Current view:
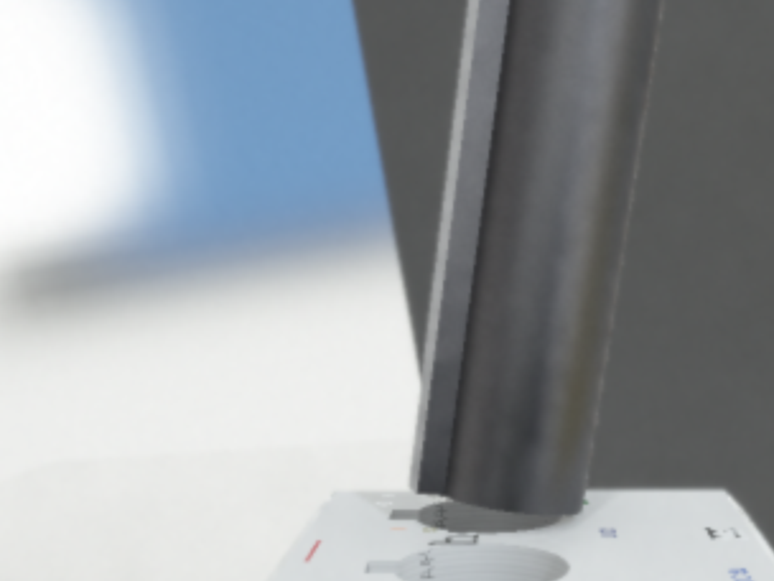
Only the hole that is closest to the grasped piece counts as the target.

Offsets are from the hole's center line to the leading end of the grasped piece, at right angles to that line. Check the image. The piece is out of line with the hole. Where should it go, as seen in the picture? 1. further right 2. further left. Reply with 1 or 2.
2

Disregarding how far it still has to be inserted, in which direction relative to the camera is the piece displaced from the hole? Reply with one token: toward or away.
toward

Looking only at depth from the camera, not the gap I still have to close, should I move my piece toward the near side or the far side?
Toward the far side.

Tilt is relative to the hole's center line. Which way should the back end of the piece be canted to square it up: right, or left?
It should be canted left.

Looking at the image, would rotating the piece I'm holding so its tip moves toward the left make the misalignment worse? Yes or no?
Yes

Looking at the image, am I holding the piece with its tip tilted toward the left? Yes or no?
Yes

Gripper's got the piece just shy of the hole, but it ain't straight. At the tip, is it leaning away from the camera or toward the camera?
Toward

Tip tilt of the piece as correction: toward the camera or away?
As correction, the tip should be tilted 4° away from the camera.

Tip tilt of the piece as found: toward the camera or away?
As found, the tip is tilted 4° toward the camera.
